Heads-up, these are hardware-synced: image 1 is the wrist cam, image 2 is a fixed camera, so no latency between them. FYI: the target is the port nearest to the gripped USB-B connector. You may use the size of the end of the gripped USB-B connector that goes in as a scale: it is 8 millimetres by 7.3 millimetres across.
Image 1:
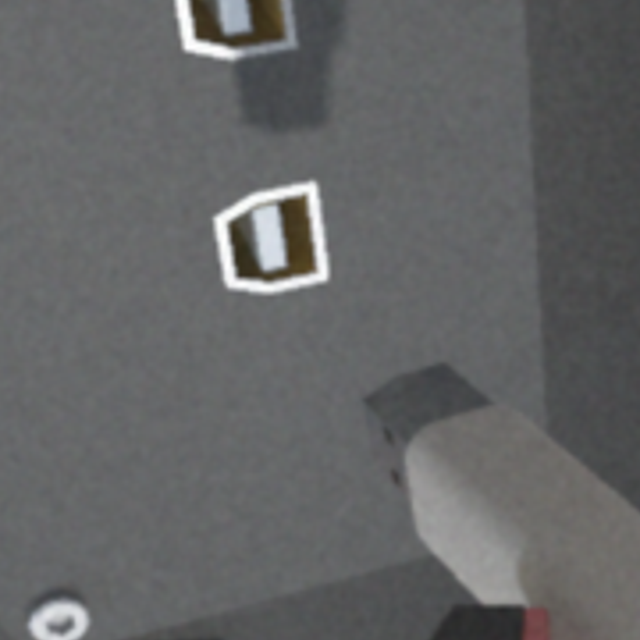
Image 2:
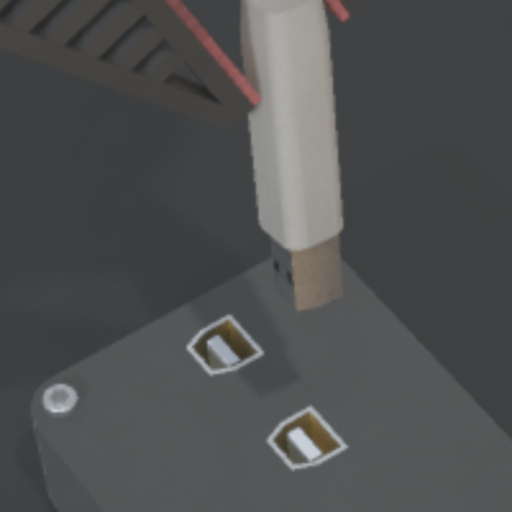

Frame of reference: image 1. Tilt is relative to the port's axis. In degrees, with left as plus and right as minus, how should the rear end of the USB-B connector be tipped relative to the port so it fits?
+8°
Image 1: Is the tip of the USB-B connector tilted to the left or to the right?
The tip is tilted to the left.
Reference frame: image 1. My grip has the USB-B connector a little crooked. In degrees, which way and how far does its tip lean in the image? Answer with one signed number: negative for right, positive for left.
8°
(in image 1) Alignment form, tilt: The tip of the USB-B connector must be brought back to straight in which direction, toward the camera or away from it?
The tip must be brought back 8° toward the camera.
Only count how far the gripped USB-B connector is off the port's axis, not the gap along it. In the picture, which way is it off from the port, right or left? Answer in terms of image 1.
right
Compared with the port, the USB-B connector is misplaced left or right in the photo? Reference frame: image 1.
Right
